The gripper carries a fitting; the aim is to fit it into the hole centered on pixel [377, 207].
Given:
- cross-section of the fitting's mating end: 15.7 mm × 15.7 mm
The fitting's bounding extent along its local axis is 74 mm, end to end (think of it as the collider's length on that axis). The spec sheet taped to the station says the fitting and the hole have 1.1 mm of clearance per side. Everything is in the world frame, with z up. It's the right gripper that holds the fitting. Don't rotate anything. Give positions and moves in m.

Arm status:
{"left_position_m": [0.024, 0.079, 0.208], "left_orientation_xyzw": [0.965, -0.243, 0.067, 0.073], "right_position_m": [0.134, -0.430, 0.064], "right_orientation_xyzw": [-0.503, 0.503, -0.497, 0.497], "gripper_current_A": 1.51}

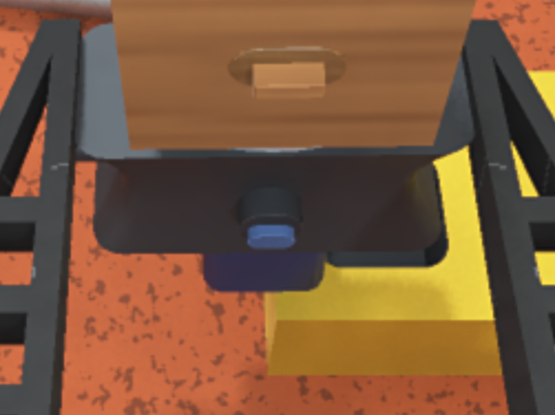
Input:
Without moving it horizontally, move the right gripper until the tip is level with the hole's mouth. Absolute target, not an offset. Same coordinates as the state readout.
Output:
[0.134, -0.430, 0.058]
